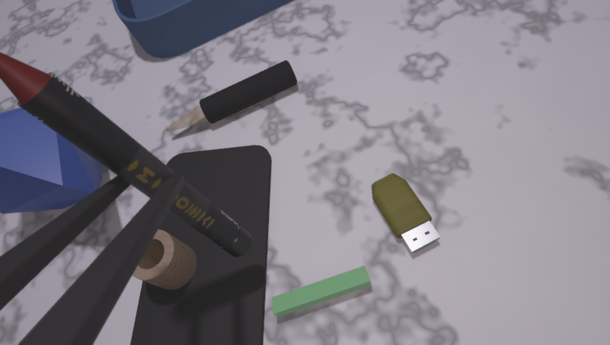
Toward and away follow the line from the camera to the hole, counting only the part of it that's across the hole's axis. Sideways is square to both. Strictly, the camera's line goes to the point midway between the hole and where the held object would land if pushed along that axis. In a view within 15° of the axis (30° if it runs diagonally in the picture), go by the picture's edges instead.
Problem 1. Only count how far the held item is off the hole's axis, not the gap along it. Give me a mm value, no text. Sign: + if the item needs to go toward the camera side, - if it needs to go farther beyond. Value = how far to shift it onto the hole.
-37

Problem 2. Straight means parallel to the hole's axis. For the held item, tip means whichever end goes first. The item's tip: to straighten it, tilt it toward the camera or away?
Away, by 18.1°.

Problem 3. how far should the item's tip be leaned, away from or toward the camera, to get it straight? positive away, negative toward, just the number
+18.1°

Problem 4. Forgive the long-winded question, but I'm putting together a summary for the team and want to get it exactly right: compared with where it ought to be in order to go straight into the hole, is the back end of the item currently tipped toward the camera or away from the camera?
Away

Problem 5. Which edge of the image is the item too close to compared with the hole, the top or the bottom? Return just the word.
top

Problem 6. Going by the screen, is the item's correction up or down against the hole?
The correction is down on the screen.
